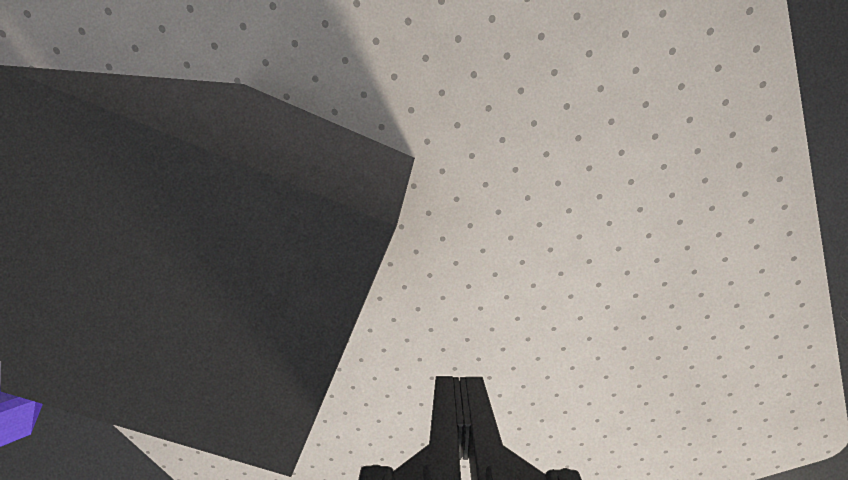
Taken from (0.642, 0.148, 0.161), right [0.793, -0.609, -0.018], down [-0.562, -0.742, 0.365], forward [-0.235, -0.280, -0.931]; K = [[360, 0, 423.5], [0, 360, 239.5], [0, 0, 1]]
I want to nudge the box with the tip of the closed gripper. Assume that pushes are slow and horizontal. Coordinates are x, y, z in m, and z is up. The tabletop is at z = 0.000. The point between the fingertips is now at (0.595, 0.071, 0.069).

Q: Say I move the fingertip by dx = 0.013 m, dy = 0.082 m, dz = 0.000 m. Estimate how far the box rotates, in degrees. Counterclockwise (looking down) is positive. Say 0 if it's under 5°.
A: 37

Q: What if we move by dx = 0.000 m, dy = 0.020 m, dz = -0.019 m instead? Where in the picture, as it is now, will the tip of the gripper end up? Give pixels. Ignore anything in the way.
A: (423, 319)

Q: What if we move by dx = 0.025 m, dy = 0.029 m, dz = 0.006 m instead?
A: (473, 299)

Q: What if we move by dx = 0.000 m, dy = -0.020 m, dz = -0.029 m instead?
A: (481, 371)
